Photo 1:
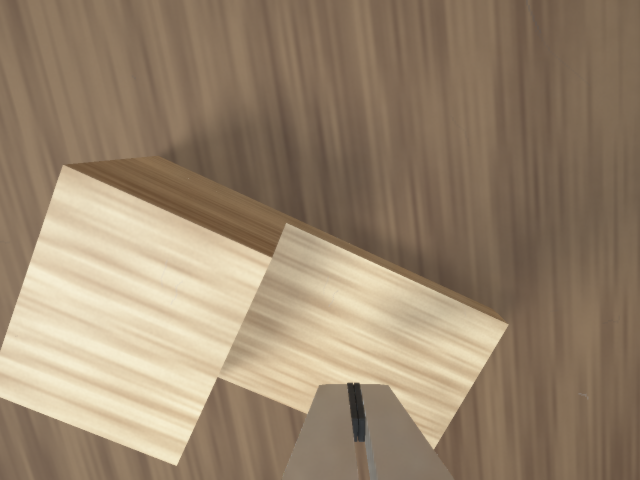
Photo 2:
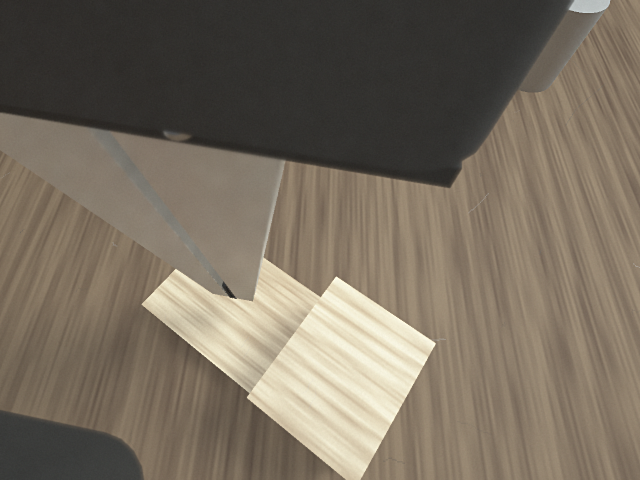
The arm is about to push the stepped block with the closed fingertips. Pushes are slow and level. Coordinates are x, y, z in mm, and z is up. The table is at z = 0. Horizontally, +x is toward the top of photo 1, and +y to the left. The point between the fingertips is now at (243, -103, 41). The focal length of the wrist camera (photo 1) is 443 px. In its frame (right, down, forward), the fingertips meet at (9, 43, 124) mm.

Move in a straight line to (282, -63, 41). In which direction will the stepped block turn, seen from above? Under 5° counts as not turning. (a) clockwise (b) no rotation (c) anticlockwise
c

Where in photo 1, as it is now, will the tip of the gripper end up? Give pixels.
(201, 258)

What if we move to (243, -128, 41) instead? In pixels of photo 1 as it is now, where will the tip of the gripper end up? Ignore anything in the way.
(443, 392)

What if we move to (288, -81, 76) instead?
(249, 277)
